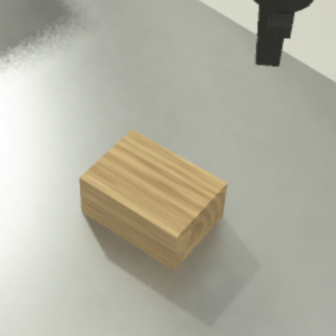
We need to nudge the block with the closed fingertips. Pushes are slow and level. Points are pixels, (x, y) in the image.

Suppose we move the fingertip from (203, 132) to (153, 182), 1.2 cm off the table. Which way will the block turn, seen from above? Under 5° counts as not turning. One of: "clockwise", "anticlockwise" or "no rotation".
anticlockwise
